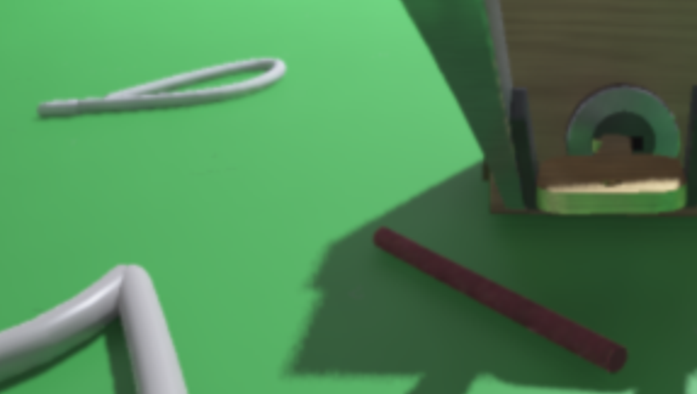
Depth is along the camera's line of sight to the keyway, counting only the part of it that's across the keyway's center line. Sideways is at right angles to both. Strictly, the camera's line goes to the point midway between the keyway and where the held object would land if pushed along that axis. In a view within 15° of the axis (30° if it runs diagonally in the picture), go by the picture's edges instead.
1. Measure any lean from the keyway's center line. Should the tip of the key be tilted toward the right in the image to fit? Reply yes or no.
no
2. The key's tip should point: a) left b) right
a
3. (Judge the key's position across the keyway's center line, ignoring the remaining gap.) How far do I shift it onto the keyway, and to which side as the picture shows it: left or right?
2.1 mm to the right
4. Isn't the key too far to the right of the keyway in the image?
No
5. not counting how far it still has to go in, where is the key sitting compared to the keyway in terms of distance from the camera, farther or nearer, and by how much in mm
nearer, 3.5 mm
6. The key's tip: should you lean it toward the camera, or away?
toward
